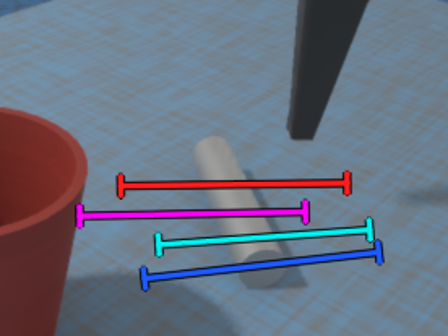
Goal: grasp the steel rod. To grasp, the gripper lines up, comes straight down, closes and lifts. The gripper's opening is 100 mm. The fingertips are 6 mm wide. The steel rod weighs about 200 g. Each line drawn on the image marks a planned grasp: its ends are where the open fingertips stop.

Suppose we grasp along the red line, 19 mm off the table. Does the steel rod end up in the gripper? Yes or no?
No
